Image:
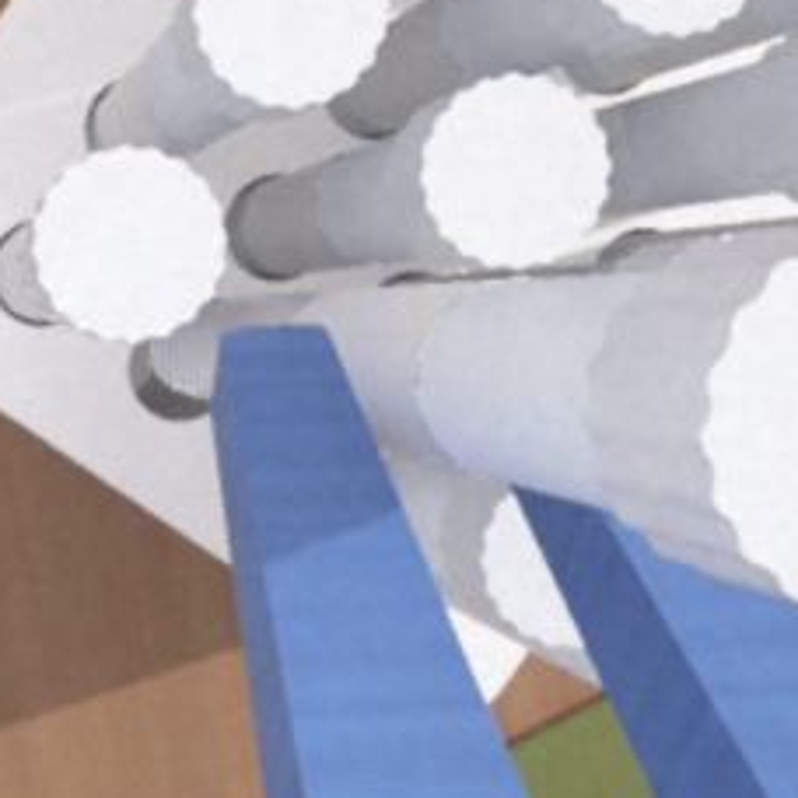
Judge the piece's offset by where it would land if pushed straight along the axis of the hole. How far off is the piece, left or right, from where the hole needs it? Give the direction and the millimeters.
0.9 mm right
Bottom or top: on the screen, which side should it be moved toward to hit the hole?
bottom
